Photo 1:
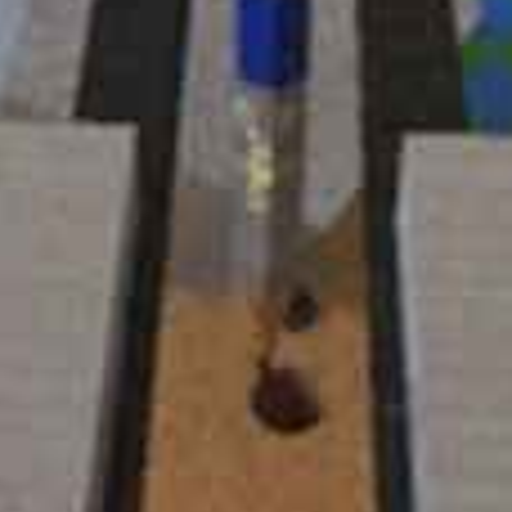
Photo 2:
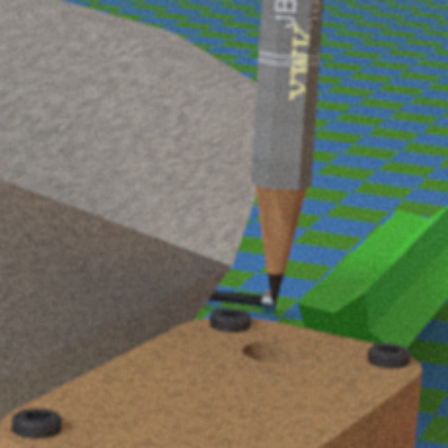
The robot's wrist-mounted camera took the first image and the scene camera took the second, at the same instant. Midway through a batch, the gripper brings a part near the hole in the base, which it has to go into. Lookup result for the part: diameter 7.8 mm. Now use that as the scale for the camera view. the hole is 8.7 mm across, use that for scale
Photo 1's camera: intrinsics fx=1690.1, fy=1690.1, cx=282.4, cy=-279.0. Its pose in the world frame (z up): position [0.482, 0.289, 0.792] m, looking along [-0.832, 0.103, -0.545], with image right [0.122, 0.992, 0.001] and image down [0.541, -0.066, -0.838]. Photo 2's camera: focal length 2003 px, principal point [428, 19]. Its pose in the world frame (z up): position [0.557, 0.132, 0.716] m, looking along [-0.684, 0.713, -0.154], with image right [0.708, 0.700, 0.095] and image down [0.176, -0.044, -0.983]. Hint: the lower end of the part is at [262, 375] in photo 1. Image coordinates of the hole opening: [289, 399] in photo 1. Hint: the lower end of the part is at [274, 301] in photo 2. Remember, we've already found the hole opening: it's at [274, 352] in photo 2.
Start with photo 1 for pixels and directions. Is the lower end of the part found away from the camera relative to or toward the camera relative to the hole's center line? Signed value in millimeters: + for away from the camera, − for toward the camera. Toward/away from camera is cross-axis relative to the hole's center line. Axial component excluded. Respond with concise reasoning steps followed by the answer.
Photo 1: leading end at [262, 375], hole at [289, 399]
Photo 2: leading end at [274, 301], hole at [274, 352]
Let g be the gap along the axis, d the offset away from photo 1's camera, and s the offset to the right in photo 1
s ≈ -2.9 mm
In photo 1 it looks 2.3 mm out along the axis: 0.58 g + 0.82 d + 0.01 s = 2.3
In photo 2 it looks 6.5 mm out along the axis: 0.95 g + 0.26 d + 0.19 s = 6.5
Solving: g = 8.2 mm, d = -3.0 mm
Answer: -3.0
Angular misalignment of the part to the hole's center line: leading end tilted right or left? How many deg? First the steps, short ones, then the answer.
Leading end at [262, 375]
30 mm back along its center line: [269, 159]
If it were straight, that would be at [261, 177]
The difference has a component of 7.9 px right
At about 10.46 px/mm, that's 7.9 / 10.46 = 0.8 mm
Its top leans asin(0.8 / 30) = 2° that way, so its leading end points left
Answer: 2° left
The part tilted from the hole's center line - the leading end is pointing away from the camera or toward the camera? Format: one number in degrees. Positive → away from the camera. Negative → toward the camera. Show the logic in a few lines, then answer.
If it were straight, the part would be seen about 36° from end-on
It's seen about 40° from end-on
Its top leans 40 - 36 = 4° away from the camera, so its leading end points toward the camera
Answer: -4
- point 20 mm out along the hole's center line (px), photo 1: [290, 278]
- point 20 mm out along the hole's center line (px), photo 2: [287, 205]
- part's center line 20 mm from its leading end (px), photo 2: [283, 148]
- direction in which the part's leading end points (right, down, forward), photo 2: [-0.07, 0.99, 0.08]
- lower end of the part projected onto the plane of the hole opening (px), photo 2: [268, 361]
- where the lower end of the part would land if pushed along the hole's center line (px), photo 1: [263, 423]
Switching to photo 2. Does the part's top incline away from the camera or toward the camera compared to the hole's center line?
away
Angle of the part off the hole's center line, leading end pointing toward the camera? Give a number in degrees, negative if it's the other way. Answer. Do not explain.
4
